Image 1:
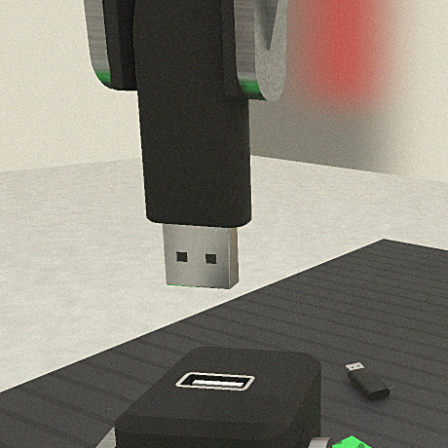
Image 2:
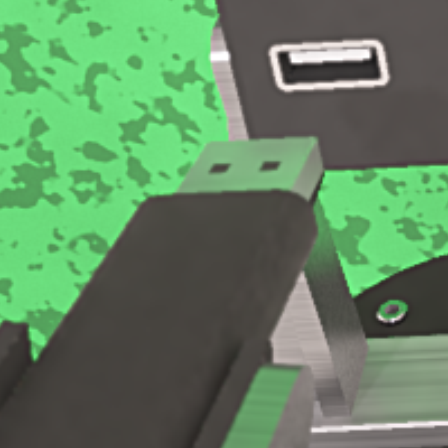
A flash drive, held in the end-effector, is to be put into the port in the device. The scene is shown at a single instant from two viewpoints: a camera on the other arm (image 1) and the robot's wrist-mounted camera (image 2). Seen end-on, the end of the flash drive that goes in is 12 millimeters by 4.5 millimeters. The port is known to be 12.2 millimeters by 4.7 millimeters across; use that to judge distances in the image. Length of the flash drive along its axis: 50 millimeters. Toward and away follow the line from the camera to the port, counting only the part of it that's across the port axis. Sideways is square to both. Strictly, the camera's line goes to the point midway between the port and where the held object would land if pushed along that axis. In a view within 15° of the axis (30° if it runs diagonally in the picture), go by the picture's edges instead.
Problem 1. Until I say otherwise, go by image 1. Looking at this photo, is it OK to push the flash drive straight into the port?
No. Shift the flash drive 0.15 cm to the right and 0.06 cm toward the viewer. Then guide it straight in.
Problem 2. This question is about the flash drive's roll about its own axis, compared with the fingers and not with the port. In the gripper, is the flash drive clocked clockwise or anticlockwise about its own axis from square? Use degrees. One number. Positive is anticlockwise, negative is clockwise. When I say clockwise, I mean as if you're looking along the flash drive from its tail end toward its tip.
8.6
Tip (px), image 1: (203, 284)
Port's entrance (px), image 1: (216, 381)
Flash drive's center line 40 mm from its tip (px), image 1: (192, 60)
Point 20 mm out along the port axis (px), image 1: (211, 284)
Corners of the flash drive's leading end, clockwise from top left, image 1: (165, 285), (176, 278), (239, 282), (230, 289)
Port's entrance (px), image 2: (329, 65)
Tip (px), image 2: (265, 155)
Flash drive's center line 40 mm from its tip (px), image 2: (117, 419)
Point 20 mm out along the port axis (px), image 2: (280, 155)
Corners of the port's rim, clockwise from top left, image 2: (275, 51), (376, 45), (382, 79), (283, 85)
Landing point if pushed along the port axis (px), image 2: (316, 65)
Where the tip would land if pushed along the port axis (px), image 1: (207, 380)
